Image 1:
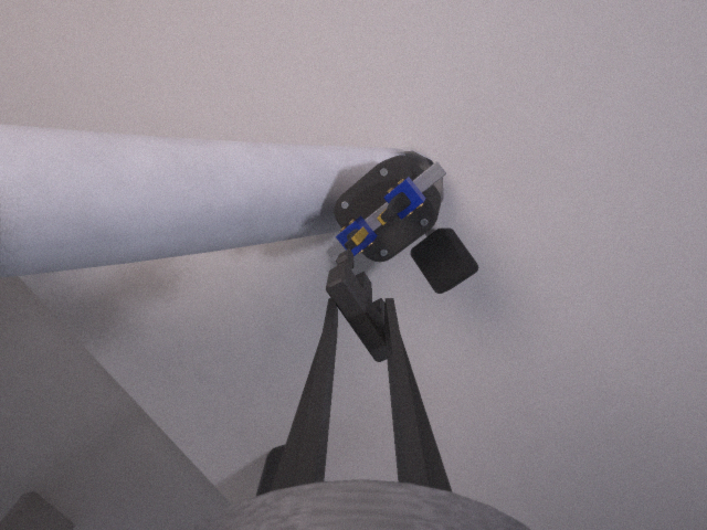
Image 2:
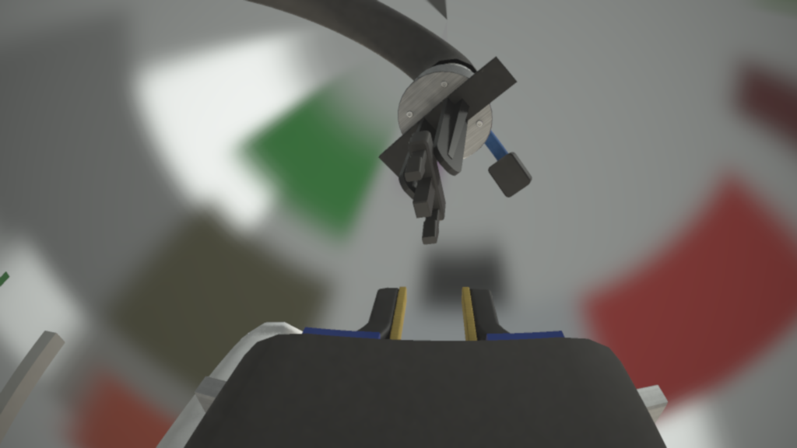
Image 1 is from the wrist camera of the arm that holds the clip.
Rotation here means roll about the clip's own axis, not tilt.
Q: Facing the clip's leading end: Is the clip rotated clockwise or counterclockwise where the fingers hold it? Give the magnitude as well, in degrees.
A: 30° clockwise

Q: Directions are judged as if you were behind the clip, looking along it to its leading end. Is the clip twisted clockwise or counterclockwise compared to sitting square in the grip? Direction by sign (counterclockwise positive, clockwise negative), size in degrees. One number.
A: 30

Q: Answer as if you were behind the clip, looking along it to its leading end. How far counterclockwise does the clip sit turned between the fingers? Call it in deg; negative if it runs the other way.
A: 30

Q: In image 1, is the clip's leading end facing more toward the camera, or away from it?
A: away
